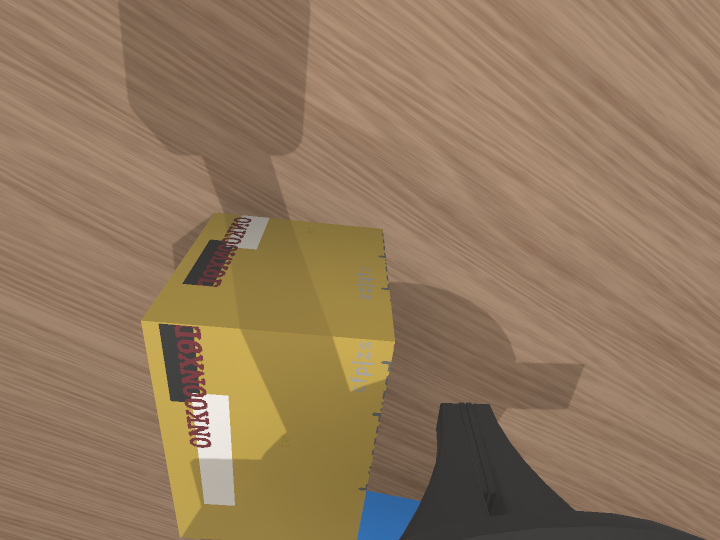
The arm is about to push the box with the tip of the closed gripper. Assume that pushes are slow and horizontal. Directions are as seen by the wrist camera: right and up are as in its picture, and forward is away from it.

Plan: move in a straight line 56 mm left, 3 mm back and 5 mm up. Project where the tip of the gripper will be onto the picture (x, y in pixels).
(255, 399)

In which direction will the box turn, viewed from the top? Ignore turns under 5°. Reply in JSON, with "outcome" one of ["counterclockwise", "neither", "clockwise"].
{"outcome": "neither"}
